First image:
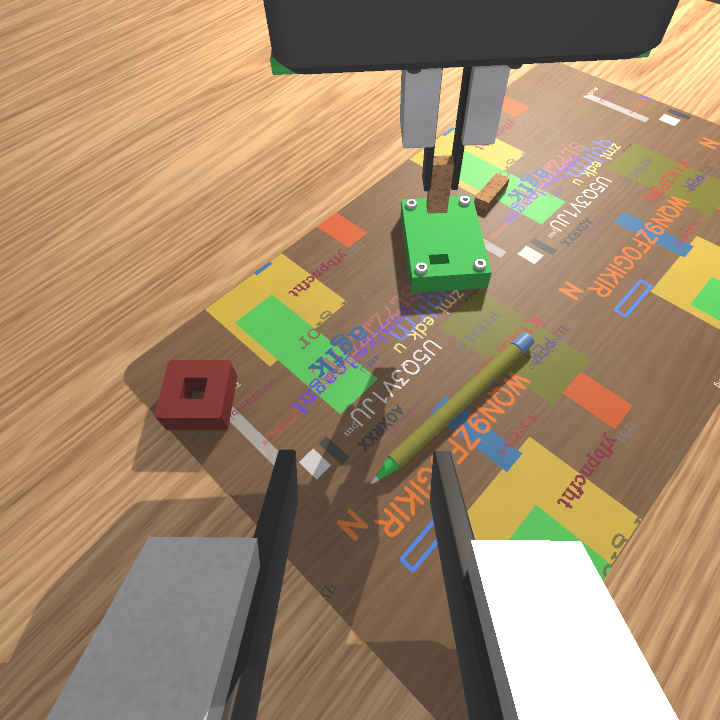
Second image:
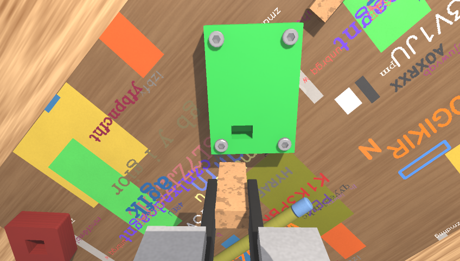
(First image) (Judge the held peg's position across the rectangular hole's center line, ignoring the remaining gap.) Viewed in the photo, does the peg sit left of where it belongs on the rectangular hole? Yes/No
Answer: Yes
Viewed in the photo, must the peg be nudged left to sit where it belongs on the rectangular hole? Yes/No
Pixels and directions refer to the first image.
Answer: No
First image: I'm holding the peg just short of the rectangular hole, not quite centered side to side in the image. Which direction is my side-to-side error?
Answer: Leftward.
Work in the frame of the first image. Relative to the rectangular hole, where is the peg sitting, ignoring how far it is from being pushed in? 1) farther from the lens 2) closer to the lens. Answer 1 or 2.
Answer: 2
